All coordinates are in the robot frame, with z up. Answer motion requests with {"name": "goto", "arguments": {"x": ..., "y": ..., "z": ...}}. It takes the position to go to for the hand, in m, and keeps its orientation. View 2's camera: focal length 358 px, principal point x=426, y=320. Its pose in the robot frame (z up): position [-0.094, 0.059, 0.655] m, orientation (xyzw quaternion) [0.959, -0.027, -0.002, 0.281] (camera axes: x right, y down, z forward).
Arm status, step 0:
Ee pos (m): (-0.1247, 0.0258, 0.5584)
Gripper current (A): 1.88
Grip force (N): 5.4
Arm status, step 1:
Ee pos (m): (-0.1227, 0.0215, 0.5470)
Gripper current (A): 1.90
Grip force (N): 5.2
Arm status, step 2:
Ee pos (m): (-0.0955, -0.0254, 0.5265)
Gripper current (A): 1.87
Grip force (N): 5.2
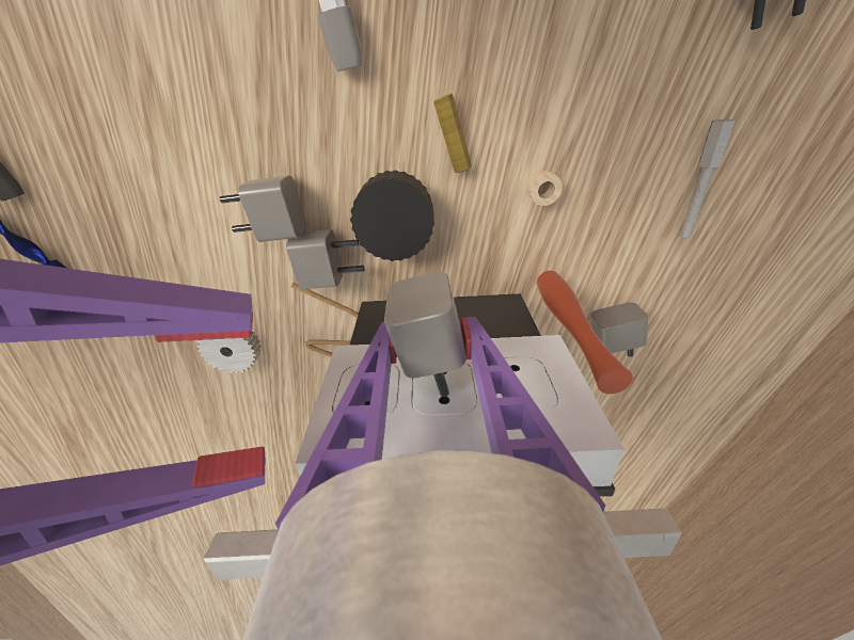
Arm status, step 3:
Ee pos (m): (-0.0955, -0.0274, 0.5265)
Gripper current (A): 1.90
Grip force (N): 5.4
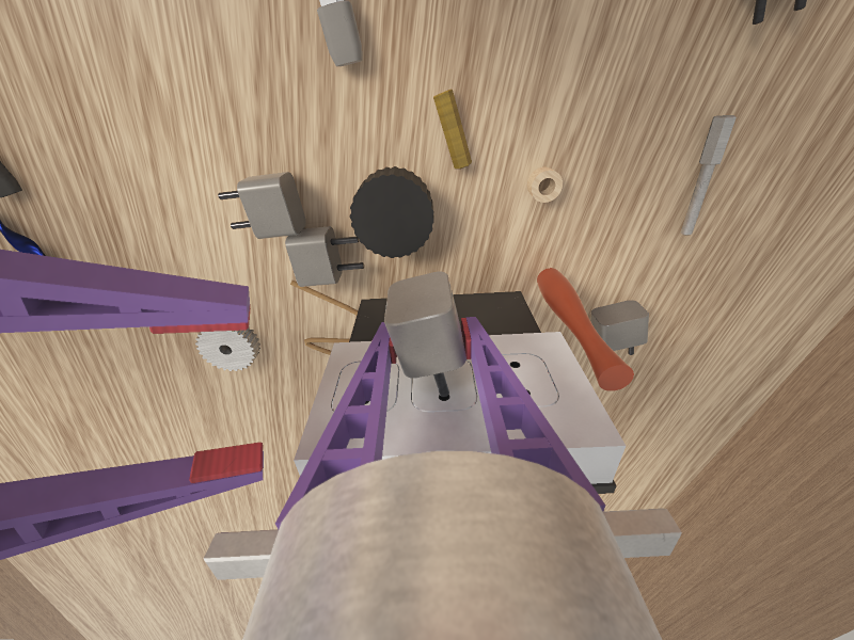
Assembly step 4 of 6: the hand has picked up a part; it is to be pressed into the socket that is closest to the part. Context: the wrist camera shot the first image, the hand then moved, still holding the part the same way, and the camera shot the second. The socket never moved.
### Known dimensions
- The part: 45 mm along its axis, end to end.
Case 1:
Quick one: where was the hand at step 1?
(-0.1227, 0.0215, 0.5470)
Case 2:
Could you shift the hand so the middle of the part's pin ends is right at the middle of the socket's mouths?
{"name": "goto", "arguments": {"x": -0.0957, "y": -0.0288, "z": 0.5267}}
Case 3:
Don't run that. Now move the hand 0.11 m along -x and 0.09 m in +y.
{"name": "goto", "arguments": {"x": -0.2055, "y": 0.0626, "z": 0.5265}}
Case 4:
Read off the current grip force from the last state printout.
5.4 N
